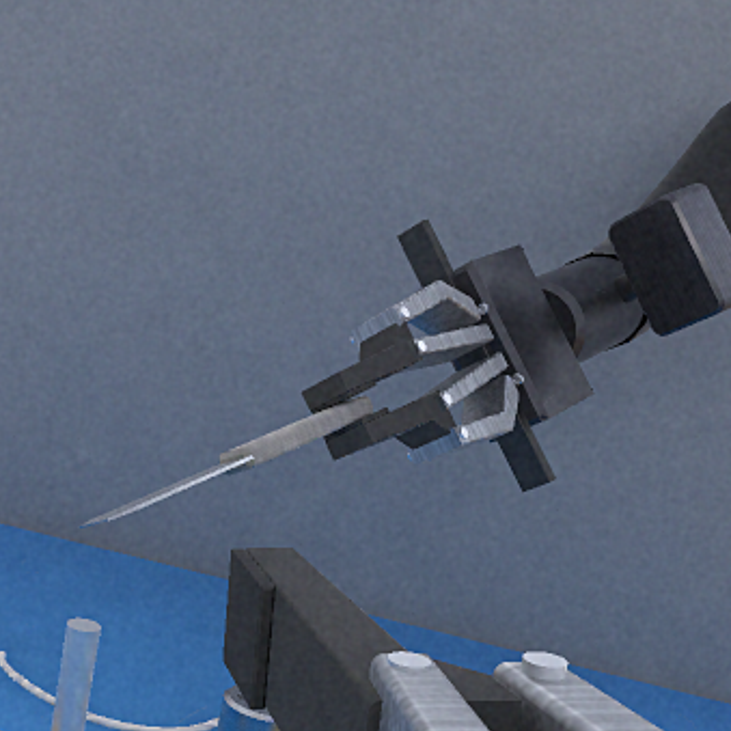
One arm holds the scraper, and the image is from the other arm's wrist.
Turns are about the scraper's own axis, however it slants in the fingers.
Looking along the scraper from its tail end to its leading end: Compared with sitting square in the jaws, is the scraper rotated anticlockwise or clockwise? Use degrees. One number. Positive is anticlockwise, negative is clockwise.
8

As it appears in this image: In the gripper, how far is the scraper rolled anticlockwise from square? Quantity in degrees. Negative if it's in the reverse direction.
-8
